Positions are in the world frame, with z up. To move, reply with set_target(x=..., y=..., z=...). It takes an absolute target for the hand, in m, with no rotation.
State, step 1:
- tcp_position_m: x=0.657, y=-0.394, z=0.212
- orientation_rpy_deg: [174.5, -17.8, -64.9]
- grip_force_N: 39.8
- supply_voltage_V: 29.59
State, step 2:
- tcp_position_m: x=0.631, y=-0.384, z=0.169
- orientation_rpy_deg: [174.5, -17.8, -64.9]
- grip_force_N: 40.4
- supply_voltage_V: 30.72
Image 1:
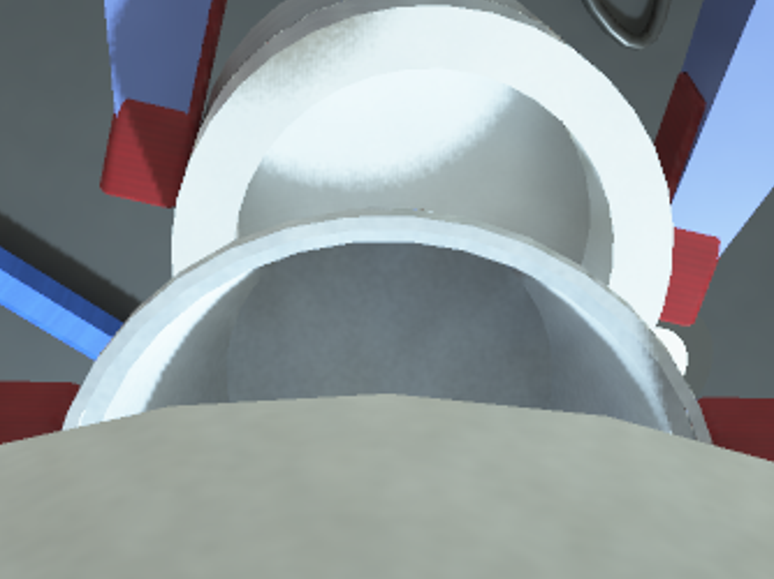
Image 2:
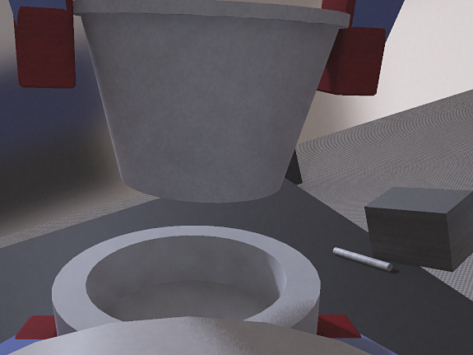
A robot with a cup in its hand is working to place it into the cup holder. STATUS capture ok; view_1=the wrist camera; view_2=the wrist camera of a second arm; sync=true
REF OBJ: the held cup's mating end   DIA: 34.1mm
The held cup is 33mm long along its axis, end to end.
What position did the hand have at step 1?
x=0.657, y=-0.394, z=0.212
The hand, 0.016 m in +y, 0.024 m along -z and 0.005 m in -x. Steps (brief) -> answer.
Now at x=0.631, y=-0.384, z=0.169
Move by x=-0.005, y=0.016, z=-0.024
x: 0.631 - 0.005 = 0.626
y: -0.384 + 0.016 = -0.368
z: 0.169 - 0.024 = 0.145
=> set_target(x=0.626, y=-0.368, z=0.145)
